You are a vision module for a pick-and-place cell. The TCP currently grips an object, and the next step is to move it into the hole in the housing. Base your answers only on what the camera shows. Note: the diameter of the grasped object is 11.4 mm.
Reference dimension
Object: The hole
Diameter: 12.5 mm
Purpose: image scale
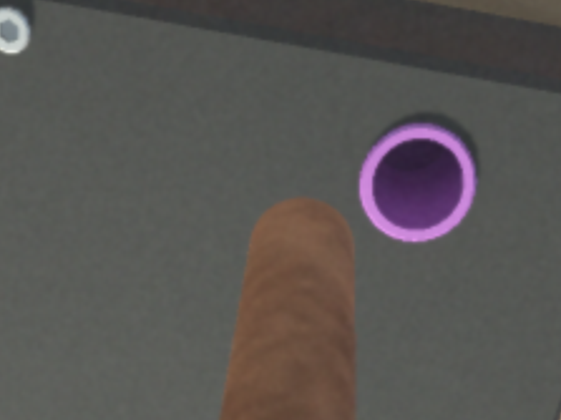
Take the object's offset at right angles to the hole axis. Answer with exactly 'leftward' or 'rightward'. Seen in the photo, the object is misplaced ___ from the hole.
leftward

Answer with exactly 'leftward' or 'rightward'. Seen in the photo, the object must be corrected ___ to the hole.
rightward

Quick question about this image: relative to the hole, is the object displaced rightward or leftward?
It's displaced leftward.

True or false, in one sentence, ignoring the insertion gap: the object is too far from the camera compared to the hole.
False, it is not too far from the camera.

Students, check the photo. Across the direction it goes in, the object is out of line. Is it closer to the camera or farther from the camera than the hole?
Closer

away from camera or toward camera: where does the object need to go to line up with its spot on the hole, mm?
away from camera, 6.8 mm
